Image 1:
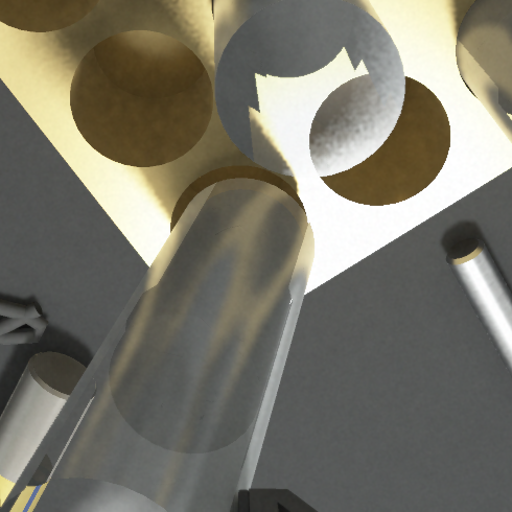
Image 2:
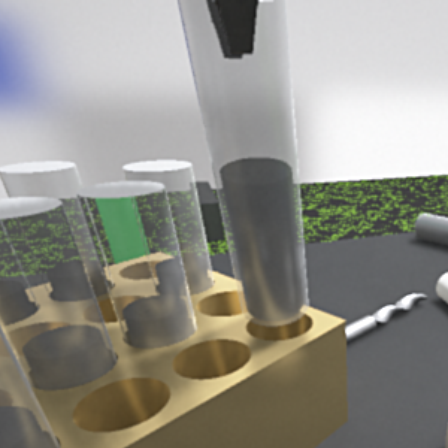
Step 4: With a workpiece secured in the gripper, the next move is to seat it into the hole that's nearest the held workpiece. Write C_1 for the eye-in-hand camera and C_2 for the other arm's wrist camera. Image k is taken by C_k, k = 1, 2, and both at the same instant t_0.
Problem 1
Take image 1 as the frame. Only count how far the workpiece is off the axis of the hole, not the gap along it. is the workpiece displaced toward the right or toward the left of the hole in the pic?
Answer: toward the right

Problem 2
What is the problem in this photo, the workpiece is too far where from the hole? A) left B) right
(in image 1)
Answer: B

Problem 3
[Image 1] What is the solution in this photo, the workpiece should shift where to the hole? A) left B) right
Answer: A

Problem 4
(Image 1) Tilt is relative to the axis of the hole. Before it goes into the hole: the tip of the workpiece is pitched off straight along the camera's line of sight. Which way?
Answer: Away from the lens

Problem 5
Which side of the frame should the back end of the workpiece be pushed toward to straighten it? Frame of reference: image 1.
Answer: Right

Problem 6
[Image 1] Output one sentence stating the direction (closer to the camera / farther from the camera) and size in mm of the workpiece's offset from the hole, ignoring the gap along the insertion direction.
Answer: The workpiece is 1 mm closer to the camera.

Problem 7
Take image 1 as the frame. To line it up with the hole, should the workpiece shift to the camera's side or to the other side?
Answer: the other side
